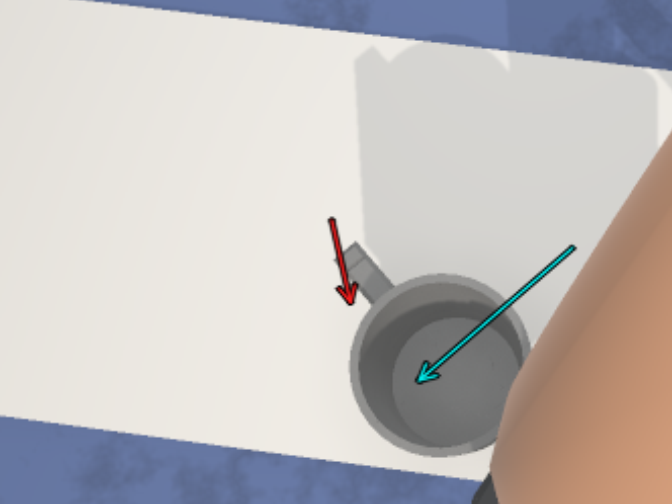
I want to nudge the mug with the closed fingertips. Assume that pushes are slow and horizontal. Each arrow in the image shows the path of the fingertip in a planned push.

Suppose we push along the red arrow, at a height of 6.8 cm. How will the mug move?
It slides, and turns counterclockwise by about 15° (seen from above).
